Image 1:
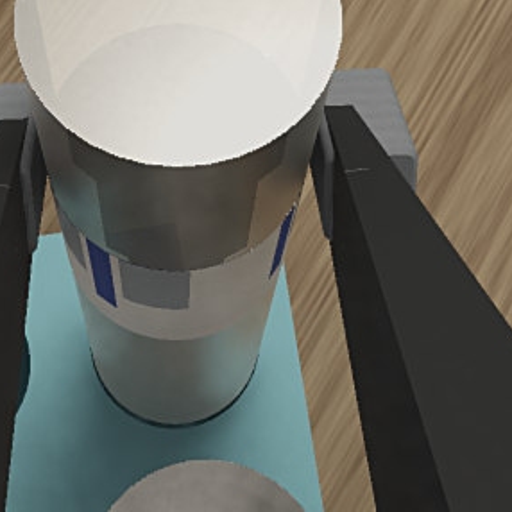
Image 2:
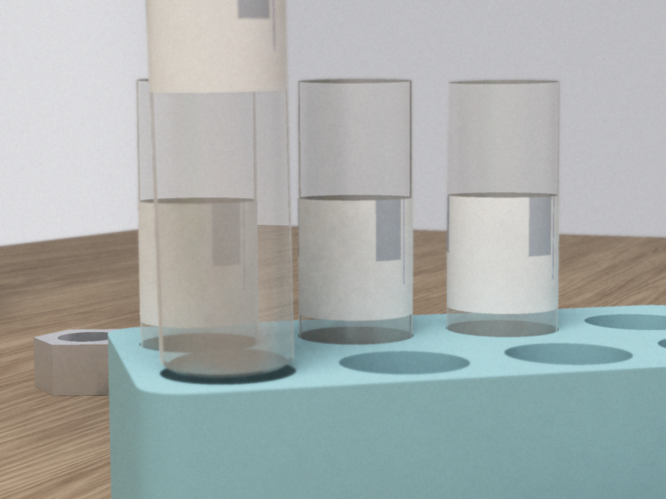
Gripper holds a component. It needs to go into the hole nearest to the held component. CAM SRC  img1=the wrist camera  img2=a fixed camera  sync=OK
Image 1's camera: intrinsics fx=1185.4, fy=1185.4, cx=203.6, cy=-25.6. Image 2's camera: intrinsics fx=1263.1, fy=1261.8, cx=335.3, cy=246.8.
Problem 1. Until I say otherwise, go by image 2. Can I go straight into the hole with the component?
No. Tilt the component's back end 3 degrees away from the camera, pivoting on its leading end. Then slide it straight in.
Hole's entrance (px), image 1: (175, 339)
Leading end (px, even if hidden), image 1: (175, 337)
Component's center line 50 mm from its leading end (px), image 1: (176, 241)
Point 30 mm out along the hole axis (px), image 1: (171, 300)
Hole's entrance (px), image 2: (228, 371)
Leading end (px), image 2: (227, 362)
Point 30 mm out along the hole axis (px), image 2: (226, 226)
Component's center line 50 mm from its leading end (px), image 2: (220, 118)
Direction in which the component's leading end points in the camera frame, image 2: [0.02, 0.99, 0.15]
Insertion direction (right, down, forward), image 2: [0.00, 1.00, 0.09]
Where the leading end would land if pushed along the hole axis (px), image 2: (227, 371)
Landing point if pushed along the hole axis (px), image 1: (175, 339)
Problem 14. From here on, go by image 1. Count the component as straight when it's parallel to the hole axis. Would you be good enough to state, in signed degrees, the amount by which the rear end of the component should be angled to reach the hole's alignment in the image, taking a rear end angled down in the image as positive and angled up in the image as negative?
+3°
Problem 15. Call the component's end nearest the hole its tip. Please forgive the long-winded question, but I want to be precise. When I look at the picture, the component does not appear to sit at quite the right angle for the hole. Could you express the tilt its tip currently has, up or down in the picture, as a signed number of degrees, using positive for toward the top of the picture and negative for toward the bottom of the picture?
-3°
